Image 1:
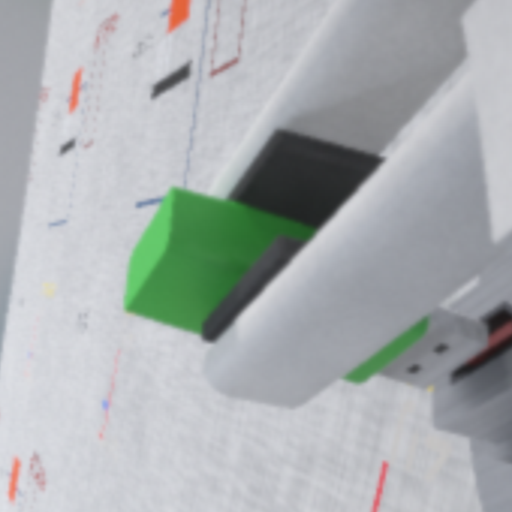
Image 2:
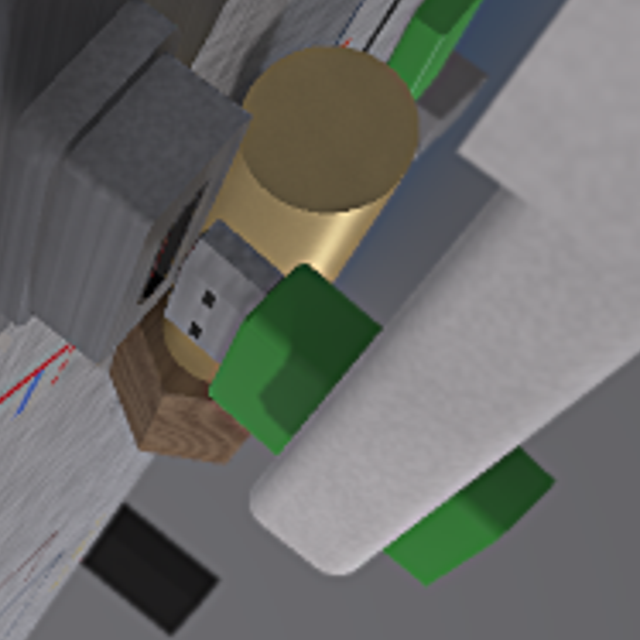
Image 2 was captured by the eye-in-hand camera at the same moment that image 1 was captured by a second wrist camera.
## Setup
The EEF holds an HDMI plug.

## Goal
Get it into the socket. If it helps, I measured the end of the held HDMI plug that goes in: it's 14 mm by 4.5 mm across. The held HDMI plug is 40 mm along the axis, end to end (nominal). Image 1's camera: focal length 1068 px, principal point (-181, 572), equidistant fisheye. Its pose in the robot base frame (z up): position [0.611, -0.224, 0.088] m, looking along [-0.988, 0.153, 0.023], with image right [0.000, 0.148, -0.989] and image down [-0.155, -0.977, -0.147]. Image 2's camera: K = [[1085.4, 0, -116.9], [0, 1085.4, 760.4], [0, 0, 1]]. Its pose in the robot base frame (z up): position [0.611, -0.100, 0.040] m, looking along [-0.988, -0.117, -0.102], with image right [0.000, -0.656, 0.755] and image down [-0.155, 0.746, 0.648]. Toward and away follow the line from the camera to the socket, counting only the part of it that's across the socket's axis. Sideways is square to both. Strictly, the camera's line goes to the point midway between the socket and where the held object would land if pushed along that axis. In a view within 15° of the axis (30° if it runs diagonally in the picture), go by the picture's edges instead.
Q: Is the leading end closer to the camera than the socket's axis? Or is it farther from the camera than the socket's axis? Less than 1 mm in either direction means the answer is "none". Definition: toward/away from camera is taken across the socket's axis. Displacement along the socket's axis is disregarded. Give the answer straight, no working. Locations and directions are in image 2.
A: Farther

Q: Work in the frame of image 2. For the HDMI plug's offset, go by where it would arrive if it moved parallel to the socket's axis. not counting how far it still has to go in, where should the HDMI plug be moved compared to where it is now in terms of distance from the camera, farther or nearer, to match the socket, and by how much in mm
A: nearer, 3 mm

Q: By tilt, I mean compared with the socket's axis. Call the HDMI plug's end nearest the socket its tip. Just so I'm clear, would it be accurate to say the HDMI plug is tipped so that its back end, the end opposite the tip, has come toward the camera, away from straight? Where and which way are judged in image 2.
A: Yes

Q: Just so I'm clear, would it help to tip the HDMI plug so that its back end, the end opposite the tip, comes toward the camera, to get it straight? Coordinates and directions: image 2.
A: No

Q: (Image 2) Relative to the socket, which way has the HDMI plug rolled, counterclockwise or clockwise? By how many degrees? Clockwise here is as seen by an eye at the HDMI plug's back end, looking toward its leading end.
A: Counterclockwise, 4 deg

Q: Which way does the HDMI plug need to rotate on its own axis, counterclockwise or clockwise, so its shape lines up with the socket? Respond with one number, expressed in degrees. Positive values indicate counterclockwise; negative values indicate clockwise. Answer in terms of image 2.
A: -4
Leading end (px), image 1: (456, 353)
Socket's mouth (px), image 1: (483, 341)
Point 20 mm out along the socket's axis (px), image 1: (338, 303)
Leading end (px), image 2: (186, 273)
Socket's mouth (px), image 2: (167, 253)
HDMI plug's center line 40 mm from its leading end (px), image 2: (484, 535)
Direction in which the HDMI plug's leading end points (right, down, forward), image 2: [-0.70, -0.70, 0.13]
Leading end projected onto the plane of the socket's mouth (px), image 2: (168, 259)
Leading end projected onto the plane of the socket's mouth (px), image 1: (472, 357)

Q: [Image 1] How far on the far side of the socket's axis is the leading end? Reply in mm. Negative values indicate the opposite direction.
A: 2

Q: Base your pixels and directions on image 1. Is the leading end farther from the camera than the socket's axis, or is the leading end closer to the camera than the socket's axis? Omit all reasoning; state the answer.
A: Farther

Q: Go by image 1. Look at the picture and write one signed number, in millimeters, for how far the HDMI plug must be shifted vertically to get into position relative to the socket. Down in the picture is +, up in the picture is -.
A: -2 mm

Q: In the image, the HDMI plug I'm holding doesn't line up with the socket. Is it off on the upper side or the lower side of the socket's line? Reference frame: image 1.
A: lower
